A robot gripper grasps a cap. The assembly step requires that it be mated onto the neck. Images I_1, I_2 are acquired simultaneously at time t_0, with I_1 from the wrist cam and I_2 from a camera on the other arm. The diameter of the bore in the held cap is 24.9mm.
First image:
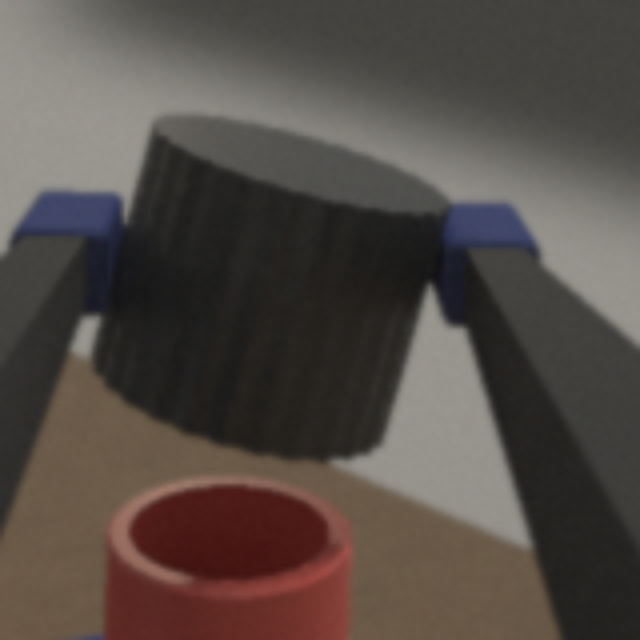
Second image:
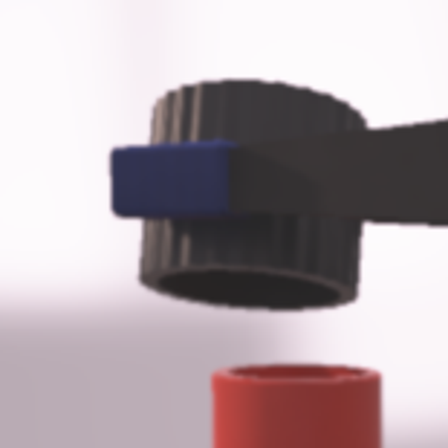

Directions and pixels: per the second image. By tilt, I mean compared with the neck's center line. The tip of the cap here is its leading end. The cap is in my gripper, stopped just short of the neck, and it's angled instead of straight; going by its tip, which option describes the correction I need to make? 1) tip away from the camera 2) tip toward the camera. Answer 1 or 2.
1
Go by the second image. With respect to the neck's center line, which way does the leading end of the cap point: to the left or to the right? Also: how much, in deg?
left, 4°
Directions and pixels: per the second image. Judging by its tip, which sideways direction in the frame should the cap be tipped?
Right
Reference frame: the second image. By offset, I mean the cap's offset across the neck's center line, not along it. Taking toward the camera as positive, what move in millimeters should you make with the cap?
3.2 mm
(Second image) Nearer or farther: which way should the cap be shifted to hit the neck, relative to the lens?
Nearer
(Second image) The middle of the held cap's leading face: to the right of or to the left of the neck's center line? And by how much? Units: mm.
left, 6.5 mm
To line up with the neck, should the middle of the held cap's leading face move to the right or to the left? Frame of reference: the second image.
right
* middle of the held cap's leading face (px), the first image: x=238, y=390
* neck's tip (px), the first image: x=229, y=528
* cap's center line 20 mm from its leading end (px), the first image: x=293, y=195
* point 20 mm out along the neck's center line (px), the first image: x=234, y=321
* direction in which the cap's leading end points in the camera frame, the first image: [-0.27, 0.96, 0.07]
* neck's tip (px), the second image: x=297, y=371
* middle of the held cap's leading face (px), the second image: x=249, y=290
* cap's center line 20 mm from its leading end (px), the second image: x=259, y=147
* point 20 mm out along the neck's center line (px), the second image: x=297, y=219
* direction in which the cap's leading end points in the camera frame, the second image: [-0.07, 0.99, -0.10]
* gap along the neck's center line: 10.6 mm
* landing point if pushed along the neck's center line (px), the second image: x=249, y=368
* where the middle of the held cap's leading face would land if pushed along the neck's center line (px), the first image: x=235, y=494
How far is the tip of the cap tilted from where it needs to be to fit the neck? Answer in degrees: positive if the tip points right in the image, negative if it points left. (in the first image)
-14°
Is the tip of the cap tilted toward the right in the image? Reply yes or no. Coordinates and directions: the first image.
no
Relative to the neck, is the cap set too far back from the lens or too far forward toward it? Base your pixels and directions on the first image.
Too far back from the lens, 7.2 mm.
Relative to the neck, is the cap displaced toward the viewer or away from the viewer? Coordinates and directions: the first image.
Away from the viewer
